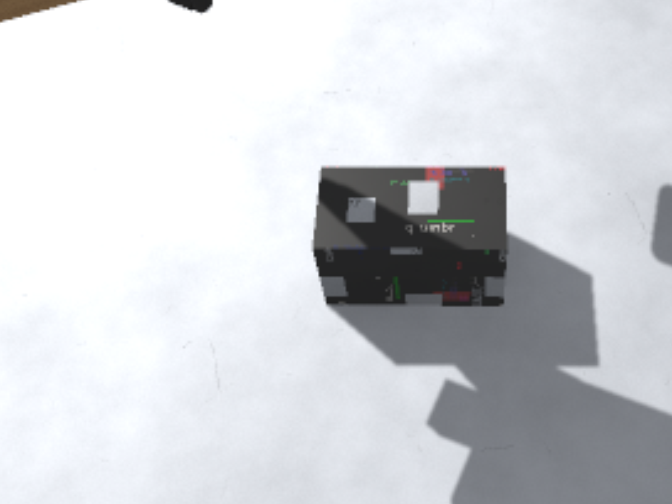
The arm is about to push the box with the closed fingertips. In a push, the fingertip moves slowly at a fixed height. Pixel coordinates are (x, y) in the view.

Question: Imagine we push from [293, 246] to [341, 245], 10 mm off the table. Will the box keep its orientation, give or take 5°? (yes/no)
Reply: yes
